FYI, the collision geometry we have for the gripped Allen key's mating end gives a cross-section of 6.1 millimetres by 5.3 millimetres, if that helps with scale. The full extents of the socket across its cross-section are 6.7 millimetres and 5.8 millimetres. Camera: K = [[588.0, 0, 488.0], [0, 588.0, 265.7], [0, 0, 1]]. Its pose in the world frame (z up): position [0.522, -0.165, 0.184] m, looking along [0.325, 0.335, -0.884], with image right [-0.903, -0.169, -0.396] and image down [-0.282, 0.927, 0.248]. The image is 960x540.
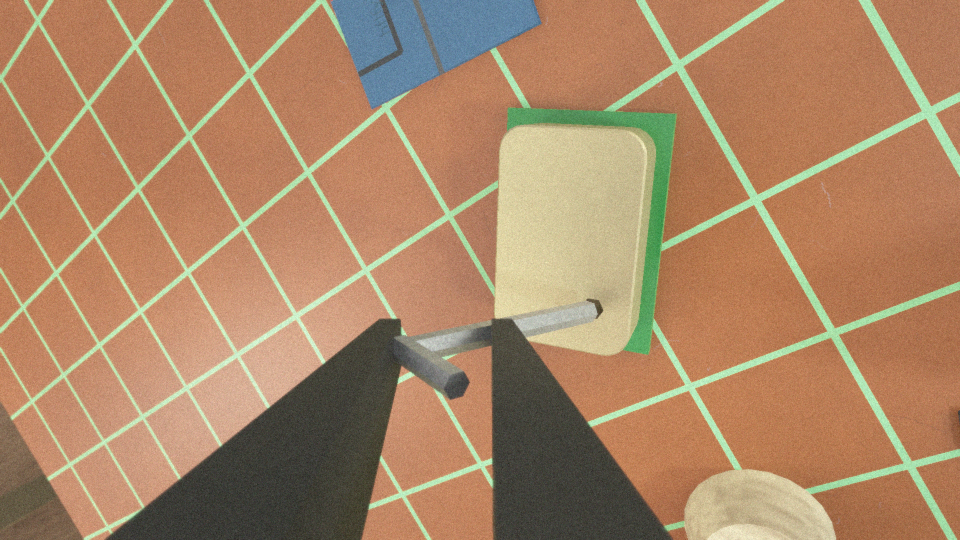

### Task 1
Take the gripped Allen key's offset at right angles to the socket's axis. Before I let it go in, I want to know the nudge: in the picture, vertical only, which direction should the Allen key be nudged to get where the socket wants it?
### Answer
Down
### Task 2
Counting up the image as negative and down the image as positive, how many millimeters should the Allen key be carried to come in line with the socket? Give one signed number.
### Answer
+0.8 mm
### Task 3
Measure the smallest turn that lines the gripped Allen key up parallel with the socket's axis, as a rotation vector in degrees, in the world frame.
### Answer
[2, -30, 0]
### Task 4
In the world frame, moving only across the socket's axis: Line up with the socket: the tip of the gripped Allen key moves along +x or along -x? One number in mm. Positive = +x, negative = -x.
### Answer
0.3
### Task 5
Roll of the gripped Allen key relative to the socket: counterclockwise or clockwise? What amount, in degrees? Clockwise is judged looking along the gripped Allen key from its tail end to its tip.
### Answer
1.2° counterclockwise
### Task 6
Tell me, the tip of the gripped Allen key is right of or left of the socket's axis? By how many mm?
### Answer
0.5 mm right
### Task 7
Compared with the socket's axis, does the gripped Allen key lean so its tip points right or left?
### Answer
Right
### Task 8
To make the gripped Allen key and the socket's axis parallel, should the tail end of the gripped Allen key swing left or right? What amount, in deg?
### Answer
30.0° right
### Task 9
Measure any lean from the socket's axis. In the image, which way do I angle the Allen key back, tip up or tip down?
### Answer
Tip up
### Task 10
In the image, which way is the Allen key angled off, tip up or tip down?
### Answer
Tip down
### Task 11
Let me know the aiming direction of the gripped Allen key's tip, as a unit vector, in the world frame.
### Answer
[-0.50, -0.04, -0.86]
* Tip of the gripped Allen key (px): [590, 311]
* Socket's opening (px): [592, 308]
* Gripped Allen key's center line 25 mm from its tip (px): [521, 326]
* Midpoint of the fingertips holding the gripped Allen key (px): [446, 338]
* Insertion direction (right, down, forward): [0.40, -0.25, 0.88]
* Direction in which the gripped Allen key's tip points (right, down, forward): [0.80, -0.11, 0.59]
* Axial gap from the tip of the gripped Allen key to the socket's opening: 4.3 mm
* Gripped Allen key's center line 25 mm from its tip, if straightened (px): [565, 343]
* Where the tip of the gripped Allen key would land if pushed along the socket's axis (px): [594, 306]
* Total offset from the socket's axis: 0.9 mm
